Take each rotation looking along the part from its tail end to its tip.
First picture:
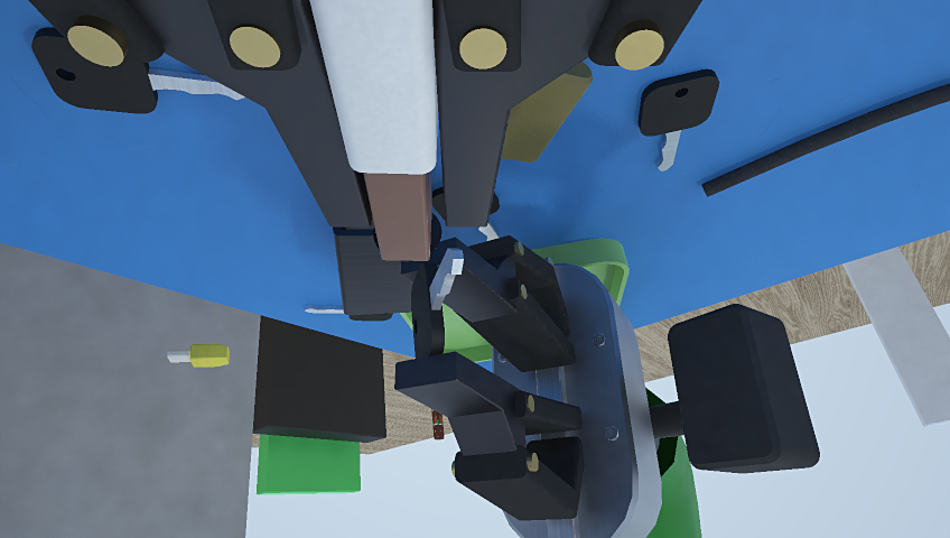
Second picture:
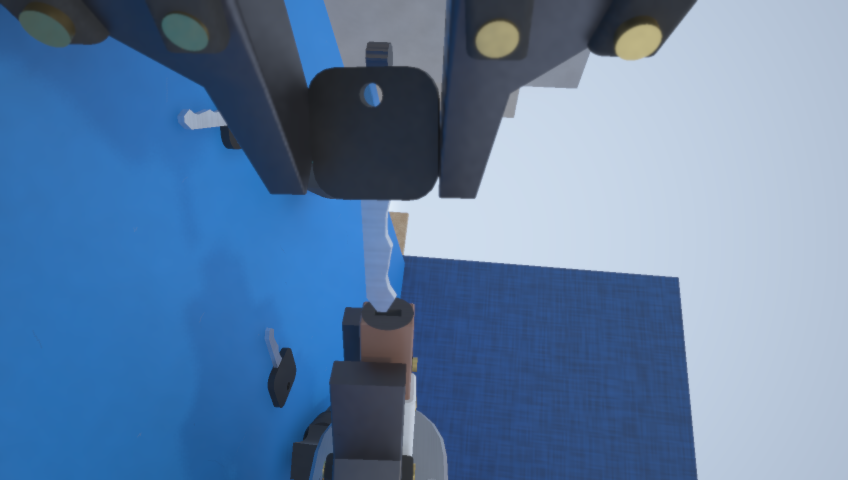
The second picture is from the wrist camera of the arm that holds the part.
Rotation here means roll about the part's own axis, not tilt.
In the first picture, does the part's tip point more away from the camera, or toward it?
Toward
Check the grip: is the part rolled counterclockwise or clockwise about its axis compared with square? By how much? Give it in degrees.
7 deg clockwise
